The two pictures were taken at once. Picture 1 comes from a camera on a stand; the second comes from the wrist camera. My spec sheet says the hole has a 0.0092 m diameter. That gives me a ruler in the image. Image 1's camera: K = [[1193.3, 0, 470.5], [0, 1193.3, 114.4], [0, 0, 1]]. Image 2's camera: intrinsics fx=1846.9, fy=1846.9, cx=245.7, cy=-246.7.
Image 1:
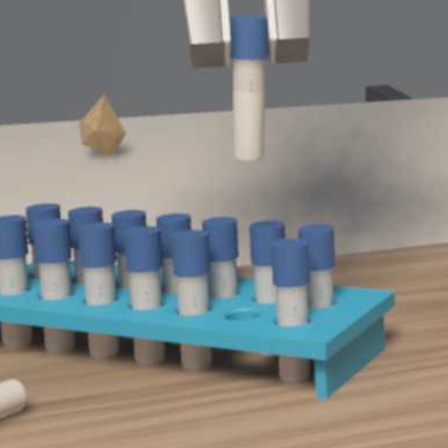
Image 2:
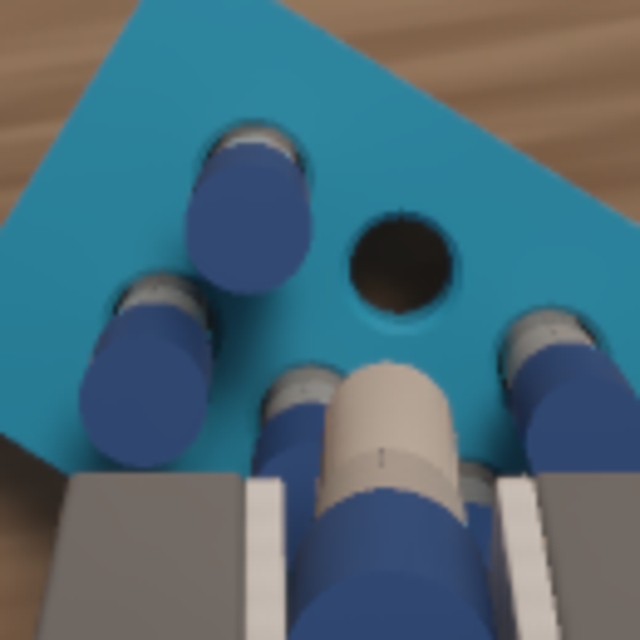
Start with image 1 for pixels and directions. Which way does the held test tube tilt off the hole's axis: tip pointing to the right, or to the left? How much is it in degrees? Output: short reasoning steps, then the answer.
Tip at (248, 158)
30 mm back along its center line: (249, 45)
If it were straight, that would be at (243, 45)
The difference has a component of 6.1 px to the right
At about 3.9 px/mm, that's 6.1 / 3.9 = 1.6 mm
Its tail end leans asin(1.6 / 30) = 3° that way, so its tip points to the left
Answer: Left, 3 degrees
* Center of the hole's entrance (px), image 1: (242, 314)
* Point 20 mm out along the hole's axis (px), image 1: (239, 242)
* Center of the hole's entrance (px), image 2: (401, 273)
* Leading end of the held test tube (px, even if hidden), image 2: (388, 423)
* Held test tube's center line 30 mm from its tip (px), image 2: (390, 616)
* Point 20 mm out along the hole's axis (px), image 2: (418, 332)
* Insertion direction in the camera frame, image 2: [0.02, 0.05, 1.00]
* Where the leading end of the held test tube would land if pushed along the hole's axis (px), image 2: (361, 271)
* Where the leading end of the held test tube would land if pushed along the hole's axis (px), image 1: (255, 313)
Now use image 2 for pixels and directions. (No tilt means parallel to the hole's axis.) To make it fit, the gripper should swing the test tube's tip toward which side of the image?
Left
